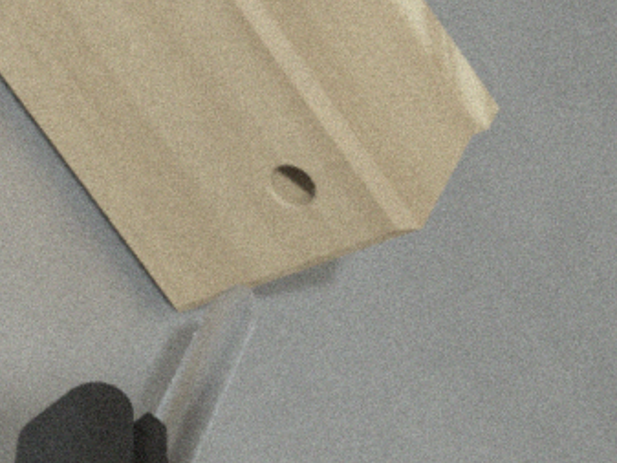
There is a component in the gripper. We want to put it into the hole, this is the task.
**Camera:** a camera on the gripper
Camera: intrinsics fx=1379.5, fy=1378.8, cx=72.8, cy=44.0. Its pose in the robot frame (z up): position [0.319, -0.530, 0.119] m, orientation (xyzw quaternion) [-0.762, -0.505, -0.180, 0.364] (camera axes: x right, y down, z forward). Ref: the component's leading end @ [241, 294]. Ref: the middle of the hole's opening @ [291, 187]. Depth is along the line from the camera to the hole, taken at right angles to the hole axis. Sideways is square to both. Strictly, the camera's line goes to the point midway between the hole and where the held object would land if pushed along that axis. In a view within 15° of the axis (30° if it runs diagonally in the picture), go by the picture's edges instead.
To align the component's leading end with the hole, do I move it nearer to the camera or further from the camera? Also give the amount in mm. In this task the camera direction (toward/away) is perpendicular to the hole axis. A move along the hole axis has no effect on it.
Nearer, 1 mm
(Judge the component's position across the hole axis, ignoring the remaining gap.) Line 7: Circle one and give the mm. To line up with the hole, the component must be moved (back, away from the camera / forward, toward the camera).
Forward, toward the camera, 1 mm
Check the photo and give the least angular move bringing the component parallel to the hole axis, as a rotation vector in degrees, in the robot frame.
[0, 0, -7]
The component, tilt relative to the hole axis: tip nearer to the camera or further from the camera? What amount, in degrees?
Nearer, 3°
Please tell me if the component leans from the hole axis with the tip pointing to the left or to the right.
Left
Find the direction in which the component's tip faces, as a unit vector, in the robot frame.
[-0.40, 0.91, 0.00]
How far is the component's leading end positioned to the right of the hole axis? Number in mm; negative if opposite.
+2
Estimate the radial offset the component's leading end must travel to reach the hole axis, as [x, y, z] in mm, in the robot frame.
[-1.9, -0.6, -0.2]
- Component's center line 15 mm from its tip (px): [188, 408]
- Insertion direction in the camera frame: [0.49, -0.47, 0.73]
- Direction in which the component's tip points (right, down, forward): [0.41, -0.57, 0.71]
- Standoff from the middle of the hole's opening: 17 mm
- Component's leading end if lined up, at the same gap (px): [228, 278]
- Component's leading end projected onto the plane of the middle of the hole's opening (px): [303, 201]
